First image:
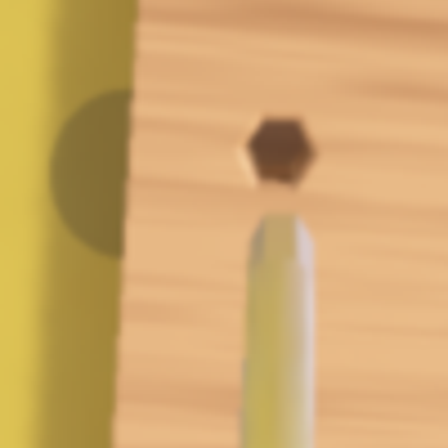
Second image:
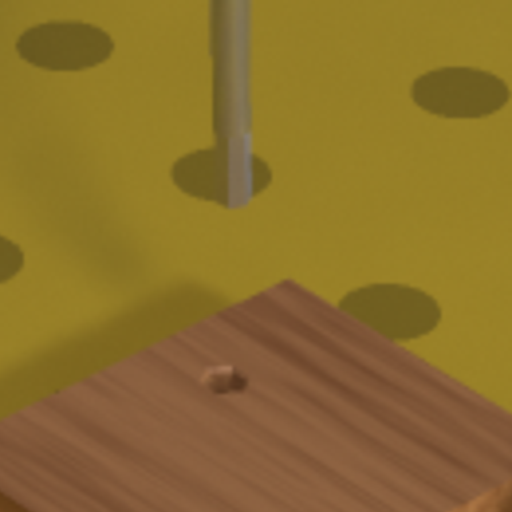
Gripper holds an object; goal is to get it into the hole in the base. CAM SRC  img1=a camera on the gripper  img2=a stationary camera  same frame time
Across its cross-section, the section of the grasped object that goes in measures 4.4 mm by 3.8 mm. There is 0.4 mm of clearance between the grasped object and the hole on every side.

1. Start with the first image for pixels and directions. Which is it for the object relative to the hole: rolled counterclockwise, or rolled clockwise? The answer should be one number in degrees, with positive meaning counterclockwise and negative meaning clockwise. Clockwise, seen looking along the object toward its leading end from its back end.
4.4
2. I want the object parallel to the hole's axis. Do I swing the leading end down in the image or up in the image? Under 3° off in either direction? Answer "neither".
neither
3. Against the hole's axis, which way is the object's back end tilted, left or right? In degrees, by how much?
1.2° left
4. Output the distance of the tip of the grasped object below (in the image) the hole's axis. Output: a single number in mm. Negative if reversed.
-0.5
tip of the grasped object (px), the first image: [280, 240]
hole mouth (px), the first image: [277, 152]
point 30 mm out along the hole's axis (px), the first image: [284, 270]
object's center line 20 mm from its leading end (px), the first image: [278, 345]
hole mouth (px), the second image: [225, 379]
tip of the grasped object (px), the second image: [233, 200]
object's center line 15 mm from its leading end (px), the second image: [231, 90]
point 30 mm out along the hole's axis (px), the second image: [232, 165]
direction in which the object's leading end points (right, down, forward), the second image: [0.06, 0.76, 0.64]
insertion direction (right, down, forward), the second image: [0.02, 0.77, 0.63]
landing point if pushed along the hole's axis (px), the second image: [226, 377]
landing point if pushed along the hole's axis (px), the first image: [275, 145]
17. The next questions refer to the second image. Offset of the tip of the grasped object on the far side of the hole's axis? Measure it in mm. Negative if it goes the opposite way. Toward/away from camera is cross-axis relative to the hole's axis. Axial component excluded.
0.5
